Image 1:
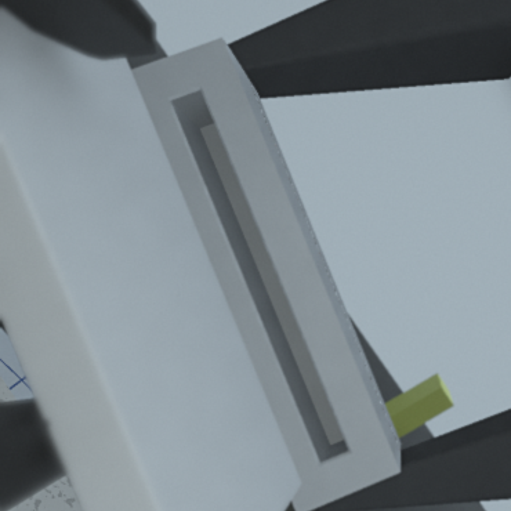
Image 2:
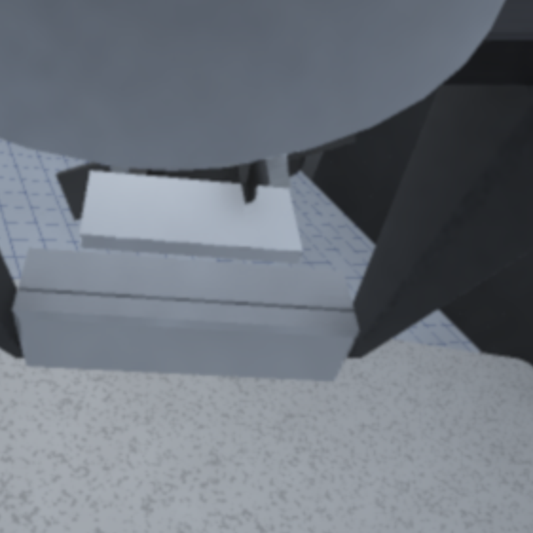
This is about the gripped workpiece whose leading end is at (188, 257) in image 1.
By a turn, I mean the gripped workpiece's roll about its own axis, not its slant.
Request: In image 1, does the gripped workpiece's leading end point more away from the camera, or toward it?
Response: away

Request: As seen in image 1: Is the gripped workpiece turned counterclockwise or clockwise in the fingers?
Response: counterclockwise

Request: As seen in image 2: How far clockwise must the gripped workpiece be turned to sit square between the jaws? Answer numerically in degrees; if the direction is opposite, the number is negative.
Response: -22

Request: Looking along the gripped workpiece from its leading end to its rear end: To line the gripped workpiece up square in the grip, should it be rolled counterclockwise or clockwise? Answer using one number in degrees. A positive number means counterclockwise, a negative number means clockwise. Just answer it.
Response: 22
